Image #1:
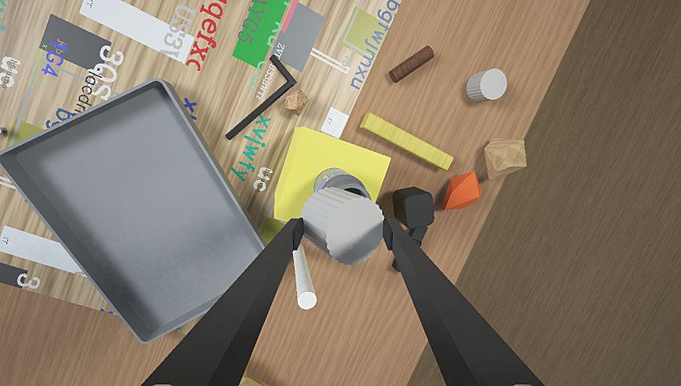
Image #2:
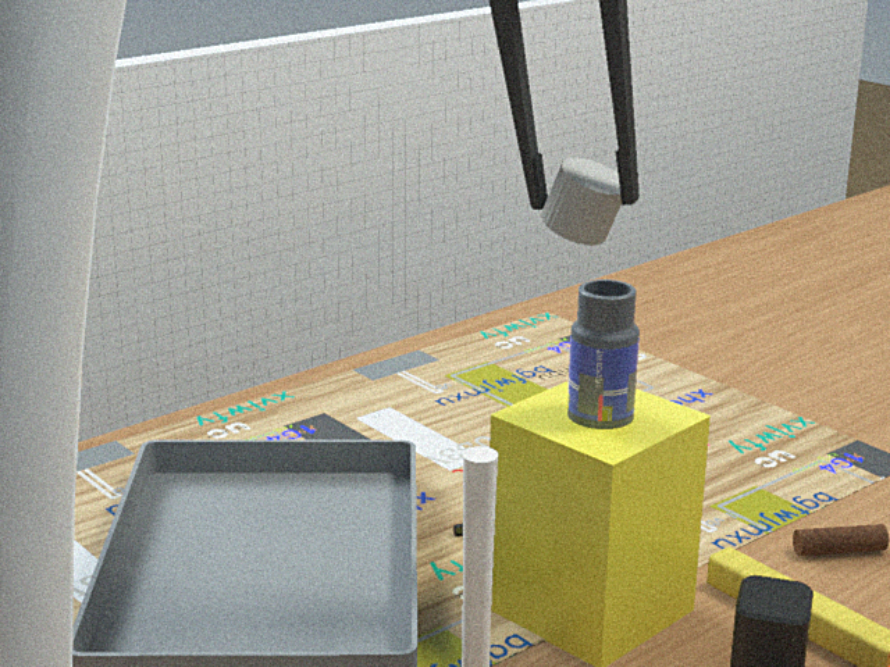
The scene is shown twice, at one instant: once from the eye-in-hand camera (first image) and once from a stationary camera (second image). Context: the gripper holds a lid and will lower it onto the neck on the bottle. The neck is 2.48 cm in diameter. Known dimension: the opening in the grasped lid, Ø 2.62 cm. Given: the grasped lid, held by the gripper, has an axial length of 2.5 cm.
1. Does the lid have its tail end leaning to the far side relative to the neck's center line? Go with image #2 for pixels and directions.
no
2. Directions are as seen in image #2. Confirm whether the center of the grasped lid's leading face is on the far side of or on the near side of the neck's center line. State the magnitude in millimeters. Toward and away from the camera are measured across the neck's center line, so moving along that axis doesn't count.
far side, 6 mm
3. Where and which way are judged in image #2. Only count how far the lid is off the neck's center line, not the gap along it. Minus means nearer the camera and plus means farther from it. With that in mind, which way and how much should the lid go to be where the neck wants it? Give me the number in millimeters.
-6 mm
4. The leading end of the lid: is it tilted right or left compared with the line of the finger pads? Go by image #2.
left
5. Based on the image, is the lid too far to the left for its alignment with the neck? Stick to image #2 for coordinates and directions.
Yes
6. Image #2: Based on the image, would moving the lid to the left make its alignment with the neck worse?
Yes
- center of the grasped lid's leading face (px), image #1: (328,217)
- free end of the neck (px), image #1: (350,205)
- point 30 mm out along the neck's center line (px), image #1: (364,219)
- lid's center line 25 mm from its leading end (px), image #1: (356,231)
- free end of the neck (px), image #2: (607,288)
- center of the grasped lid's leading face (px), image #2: (573,226)
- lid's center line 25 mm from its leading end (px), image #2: (594,176)
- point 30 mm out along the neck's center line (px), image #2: (611,221)
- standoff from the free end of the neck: 25 mm
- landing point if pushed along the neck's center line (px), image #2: (571,282)
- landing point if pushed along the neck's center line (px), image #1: (321,205)
